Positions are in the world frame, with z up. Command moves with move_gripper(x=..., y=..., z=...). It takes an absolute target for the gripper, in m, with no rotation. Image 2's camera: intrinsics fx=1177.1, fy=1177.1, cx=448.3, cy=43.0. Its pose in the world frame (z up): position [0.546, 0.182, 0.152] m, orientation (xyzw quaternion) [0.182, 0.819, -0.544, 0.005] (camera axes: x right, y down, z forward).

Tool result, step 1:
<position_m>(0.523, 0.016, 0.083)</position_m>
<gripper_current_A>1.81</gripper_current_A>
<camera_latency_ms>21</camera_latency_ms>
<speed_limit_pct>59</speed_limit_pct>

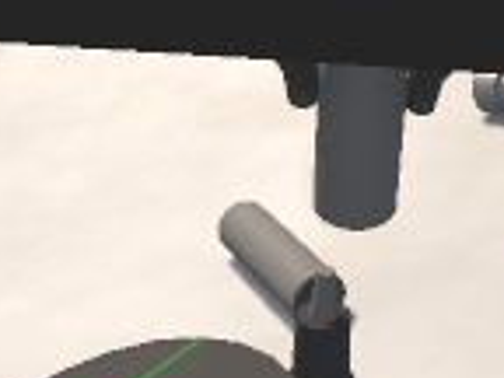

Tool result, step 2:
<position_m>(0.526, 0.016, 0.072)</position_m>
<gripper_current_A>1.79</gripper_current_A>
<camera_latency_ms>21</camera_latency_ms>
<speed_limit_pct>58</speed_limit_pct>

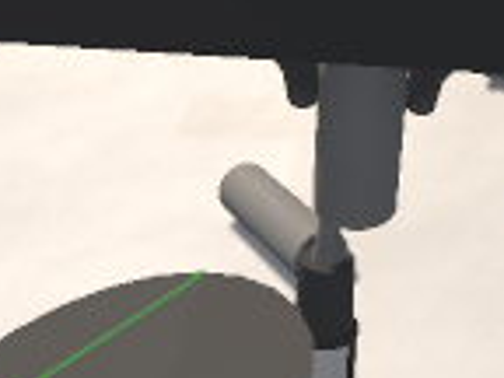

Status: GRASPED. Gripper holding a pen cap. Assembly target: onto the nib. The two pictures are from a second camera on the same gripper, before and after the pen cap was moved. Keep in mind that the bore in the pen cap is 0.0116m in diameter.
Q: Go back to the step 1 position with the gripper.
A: move_gripper(x=0.523, y=0.016, z=0.083)

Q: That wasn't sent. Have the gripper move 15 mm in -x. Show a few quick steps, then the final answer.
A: Now at (0.526, 0.016, 0.072)
Move by (-0.015, 0.000, 0.000)
x: 0.526 - 0.015 = 0.511
y: 0.016 + 0.000 = 0.016
z: 0.072 + 0.000 = 0.072
So: move_gripper(x=0.511, y=0.016, z=0.072)

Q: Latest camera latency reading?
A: 21 ms
